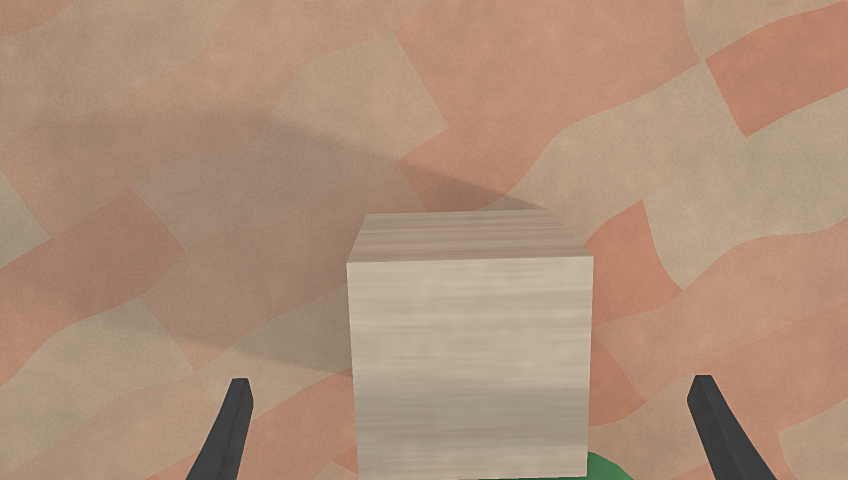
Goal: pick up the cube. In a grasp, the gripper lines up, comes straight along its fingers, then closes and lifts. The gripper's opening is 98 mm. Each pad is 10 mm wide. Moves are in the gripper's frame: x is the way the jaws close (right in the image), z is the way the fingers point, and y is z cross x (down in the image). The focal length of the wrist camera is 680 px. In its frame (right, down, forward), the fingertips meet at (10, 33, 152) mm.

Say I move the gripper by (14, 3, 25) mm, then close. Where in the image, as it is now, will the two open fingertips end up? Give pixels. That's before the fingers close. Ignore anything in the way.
(325, 318) and (711, 315)

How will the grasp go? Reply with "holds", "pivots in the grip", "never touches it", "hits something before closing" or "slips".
holds

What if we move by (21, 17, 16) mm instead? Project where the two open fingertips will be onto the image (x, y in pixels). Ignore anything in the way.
(356, 382) and (737, 380)

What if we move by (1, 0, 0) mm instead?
(255, 389) and (695, 386)

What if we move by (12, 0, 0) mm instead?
(304, 389) and (744, 386)

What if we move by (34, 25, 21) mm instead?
(405, 386) and (768, 384)
